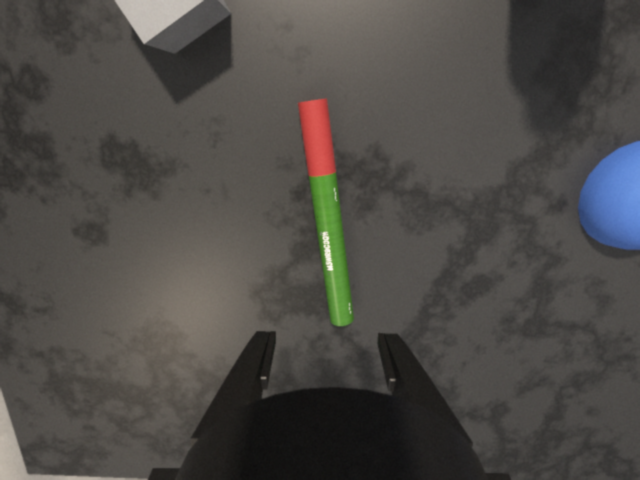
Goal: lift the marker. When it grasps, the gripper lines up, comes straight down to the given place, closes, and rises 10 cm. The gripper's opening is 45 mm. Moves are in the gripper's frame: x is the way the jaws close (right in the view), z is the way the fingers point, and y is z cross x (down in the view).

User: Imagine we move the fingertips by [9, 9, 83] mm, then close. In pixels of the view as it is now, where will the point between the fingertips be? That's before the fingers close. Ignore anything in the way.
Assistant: [338, 274]

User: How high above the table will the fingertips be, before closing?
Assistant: 3 mm

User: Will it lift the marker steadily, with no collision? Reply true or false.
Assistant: true

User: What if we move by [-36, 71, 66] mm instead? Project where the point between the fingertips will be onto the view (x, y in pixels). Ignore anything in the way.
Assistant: [270, 365]

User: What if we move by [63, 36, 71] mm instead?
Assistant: [420, 319]
